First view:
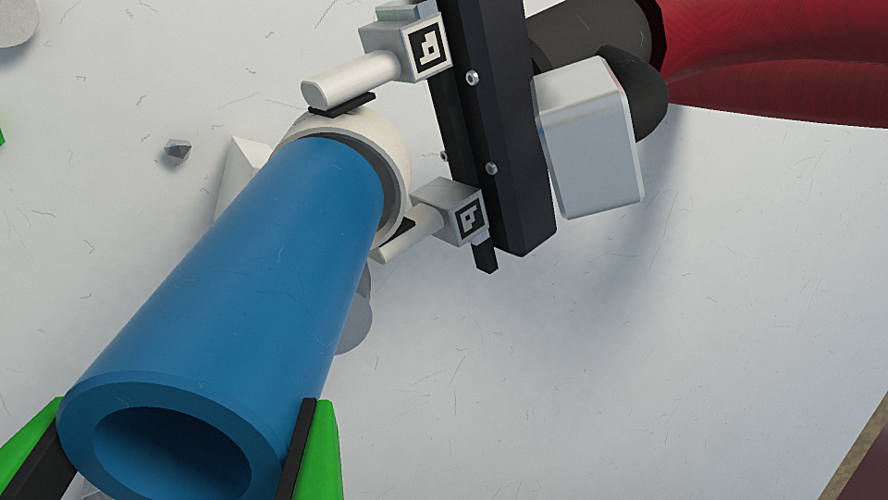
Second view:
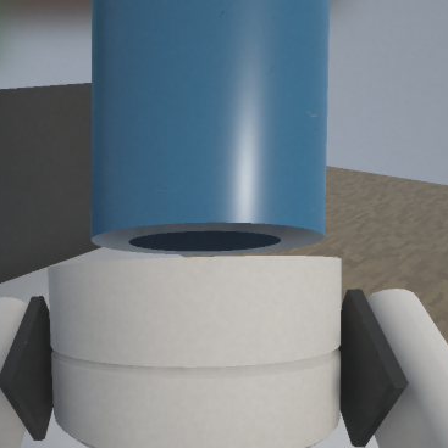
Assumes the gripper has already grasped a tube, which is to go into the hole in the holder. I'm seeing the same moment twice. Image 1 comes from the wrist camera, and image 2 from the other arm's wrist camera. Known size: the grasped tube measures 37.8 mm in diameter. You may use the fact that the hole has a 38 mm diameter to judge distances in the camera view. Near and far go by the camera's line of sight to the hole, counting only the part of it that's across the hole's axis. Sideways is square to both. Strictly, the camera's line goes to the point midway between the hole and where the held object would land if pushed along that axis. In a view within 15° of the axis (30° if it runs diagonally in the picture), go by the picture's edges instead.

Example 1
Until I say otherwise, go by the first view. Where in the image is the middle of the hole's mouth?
[335, 195]
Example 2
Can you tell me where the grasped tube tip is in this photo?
[323, 195]
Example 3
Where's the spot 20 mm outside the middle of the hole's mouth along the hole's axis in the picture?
[321, 228]
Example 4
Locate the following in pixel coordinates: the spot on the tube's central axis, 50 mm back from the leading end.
[268, 292]
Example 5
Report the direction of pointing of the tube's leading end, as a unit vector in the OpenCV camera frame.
[0.06, -0.53, 0.84]
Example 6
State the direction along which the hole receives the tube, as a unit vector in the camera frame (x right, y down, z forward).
[0.02, -0.55, 0.84]
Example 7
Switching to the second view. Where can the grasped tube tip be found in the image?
[202, 243]
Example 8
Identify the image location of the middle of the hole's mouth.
[188, 265]
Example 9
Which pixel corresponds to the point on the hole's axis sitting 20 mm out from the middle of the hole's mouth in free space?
[186, 143]
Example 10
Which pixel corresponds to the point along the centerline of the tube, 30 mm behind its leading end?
[204, 64]
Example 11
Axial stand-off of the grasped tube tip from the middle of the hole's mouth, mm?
3.9 mm
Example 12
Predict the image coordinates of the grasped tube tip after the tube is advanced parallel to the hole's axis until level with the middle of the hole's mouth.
[203, 265]
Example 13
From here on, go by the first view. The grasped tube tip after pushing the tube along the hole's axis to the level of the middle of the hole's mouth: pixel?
[325, 190]
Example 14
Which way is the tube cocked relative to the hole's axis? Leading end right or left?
Right
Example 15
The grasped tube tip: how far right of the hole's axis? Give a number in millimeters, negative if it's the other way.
-3.2
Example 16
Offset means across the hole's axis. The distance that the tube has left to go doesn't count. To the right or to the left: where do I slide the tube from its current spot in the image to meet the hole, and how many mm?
To the right, 3.2 mm
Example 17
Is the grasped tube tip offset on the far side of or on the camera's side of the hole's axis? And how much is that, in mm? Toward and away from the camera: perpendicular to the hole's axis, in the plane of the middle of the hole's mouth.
Camera's side, 0.5 mm
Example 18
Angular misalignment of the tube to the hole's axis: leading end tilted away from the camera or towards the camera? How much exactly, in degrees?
0°
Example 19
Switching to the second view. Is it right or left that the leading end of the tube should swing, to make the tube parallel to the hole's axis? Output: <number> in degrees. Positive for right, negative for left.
2
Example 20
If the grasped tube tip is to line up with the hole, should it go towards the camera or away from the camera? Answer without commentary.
Towards
